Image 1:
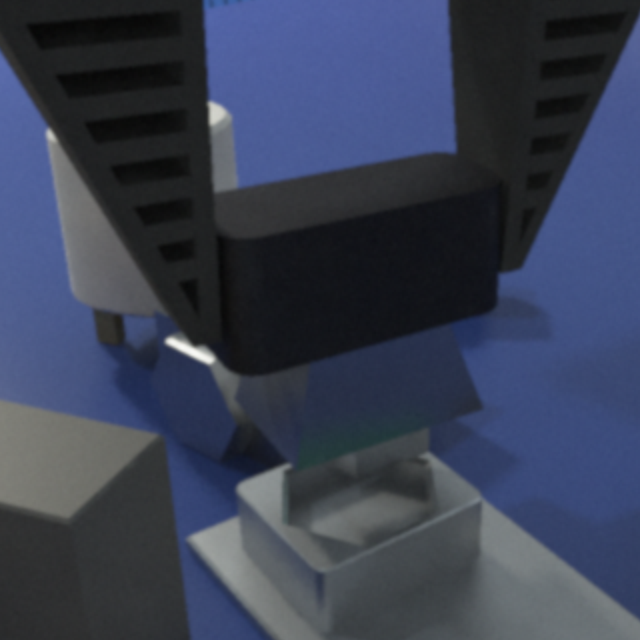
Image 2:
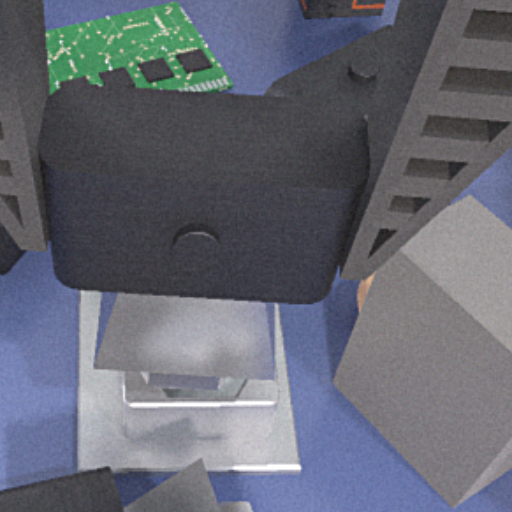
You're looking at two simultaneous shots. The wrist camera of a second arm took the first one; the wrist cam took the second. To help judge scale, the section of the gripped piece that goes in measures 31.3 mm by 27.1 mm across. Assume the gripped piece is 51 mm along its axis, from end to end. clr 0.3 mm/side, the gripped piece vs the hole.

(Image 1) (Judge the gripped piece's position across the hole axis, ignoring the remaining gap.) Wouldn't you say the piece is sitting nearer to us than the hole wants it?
No
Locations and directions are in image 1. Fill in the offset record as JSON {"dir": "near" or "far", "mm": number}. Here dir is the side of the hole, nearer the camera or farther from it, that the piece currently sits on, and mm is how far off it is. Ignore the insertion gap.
{"dir": "far", "mm": 7.2}
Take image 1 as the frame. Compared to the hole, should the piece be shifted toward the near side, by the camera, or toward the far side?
Toward the near side, 7.2 mm.
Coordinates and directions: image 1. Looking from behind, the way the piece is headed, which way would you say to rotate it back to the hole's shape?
Counterclockwise.
